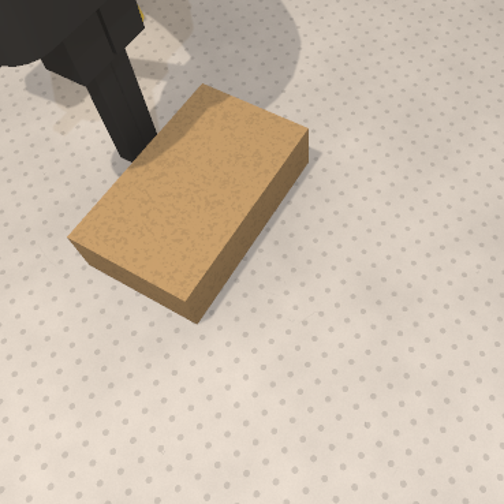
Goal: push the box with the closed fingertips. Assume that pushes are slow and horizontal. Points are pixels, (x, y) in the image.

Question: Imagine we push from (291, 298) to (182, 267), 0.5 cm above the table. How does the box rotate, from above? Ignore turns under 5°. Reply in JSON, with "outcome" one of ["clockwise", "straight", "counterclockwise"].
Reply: {"outcome": "clockwise"}
